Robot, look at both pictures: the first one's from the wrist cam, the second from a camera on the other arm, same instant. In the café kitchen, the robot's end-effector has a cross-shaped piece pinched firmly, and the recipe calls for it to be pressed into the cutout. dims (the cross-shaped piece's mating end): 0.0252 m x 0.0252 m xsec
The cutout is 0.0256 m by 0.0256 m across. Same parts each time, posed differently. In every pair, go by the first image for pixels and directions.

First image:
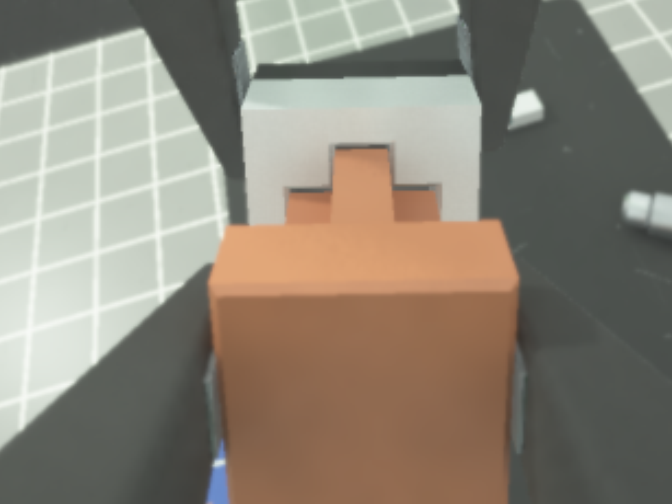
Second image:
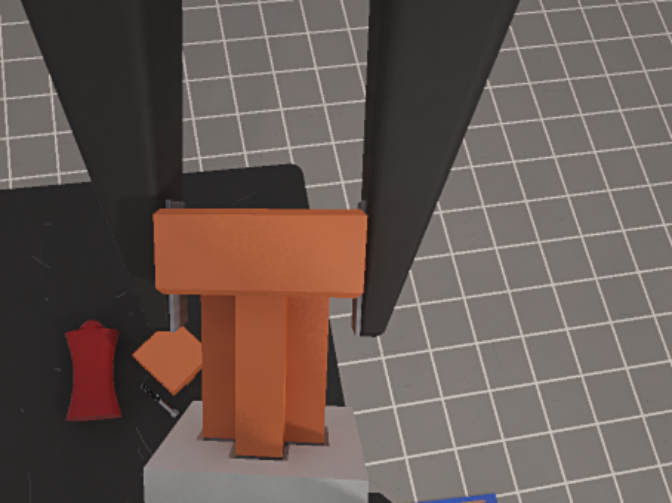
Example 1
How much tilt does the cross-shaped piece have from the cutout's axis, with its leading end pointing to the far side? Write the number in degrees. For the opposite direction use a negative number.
0
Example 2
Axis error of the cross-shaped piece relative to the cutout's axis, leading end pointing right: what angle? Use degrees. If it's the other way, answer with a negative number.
0
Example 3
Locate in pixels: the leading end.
[362, 214]

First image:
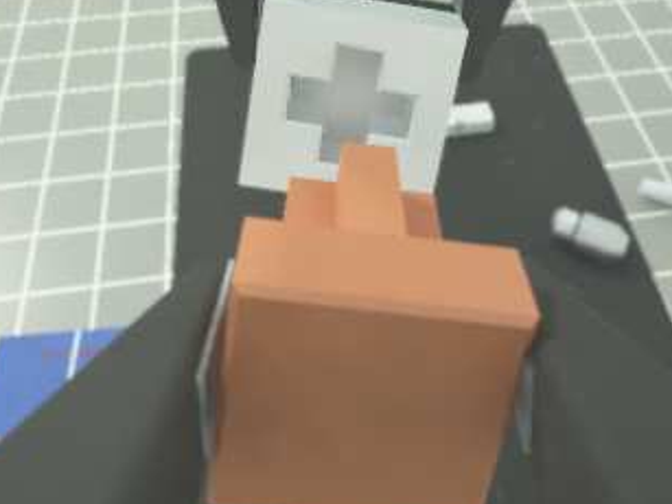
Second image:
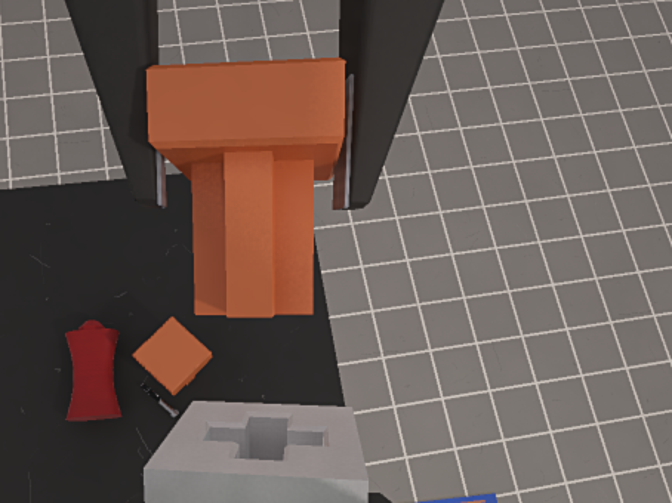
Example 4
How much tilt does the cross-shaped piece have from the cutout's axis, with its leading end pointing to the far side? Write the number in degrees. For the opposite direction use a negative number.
-5
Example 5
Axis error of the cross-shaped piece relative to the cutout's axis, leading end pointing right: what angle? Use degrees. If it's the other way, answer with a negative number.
-1
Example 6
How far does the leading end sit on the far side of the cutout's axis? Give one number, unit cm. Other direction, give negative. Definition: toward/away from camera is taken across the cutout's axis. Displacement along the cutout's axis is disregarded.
+0.85
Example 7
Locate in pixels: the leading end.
[358, 207]

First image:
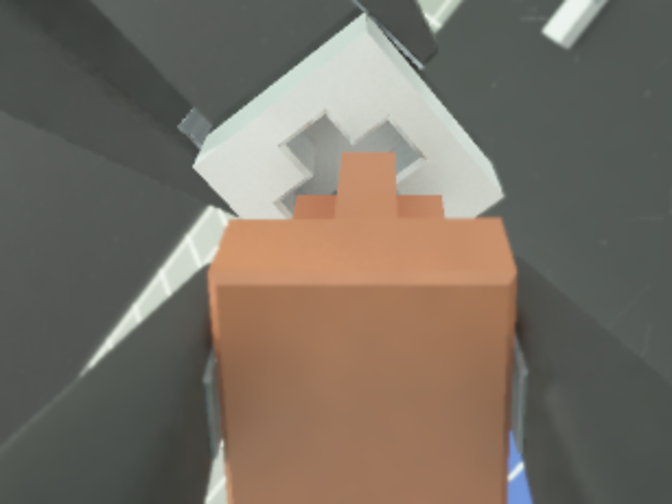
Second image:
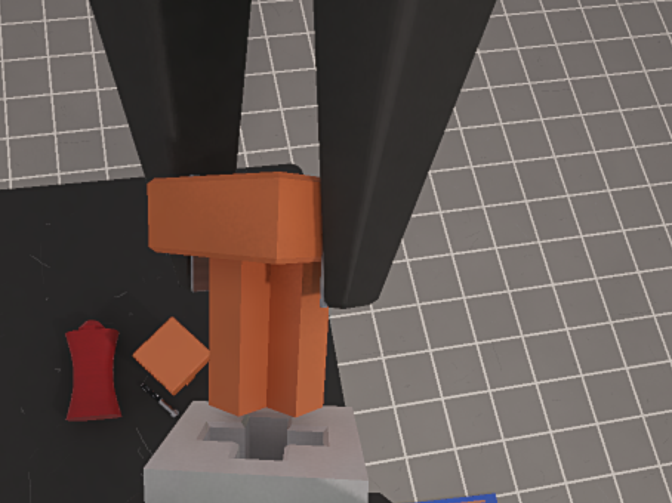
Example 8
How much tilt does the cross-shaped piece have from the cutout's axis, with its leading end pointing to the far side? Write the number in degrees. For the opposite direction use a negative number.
0
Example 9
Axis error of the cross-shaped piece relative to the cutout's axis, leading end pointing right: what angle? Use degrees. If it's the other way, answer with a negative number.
+2
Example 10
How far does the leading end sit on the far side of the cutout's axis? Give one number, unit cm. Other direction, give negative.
+0.39
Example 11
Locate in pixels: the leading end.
[369, 218]

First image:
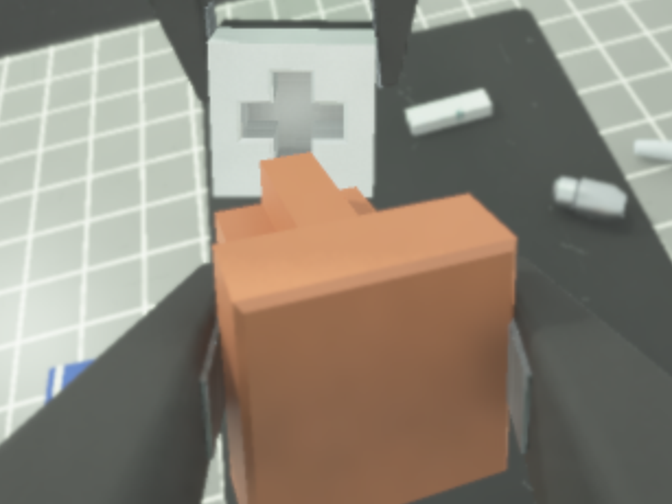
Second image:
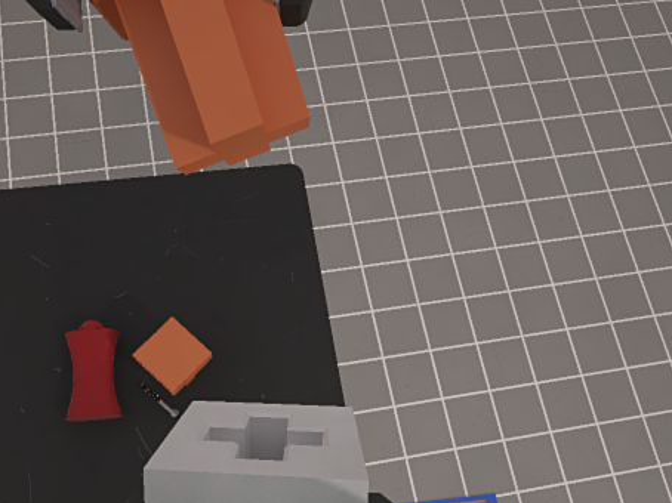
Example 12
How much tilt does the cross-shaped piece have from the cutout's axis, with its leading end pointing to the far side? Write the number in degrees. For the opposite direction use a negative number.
+4
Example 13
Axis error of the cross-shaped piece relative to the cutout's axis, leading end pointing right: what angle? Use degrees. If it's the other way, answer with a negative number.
-19
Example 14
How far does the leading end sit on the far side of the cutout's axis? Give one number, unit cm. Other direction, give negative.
-0.50
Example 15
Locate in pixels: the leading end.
[288, 222]
